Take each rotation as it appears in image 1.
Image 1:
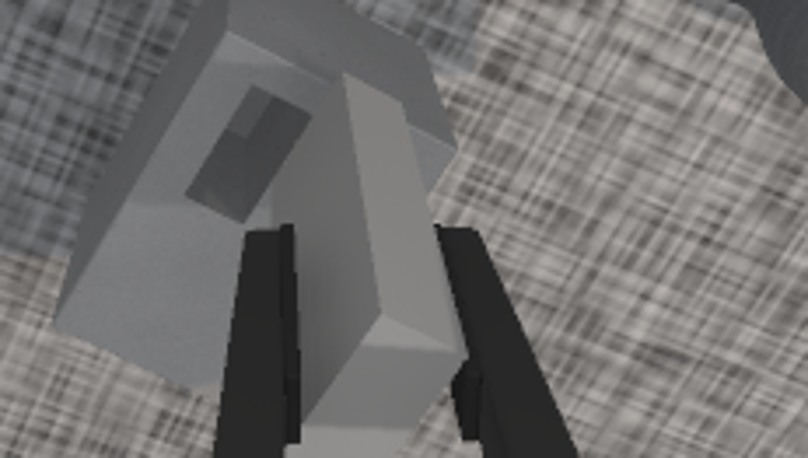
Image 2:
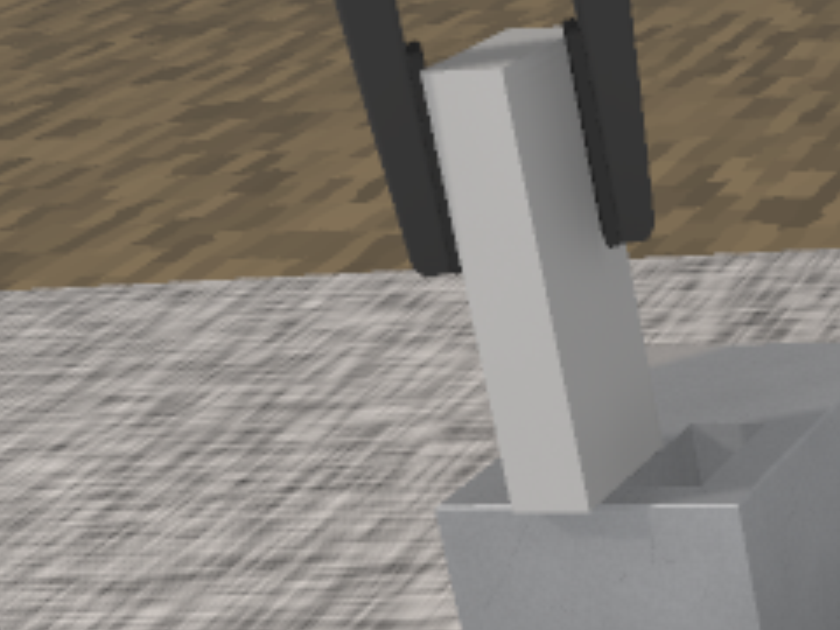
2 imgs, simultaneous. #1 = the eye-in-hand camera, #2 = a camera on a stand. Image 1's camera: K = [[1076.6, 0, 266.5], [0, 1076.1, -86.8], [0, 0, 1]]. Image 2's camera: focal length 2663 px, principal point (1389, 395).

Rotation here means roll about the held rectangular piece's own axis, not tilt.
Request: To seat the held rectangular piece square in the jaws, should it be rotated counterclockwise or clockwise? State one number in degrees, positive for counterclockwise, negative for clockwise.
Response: 30.5
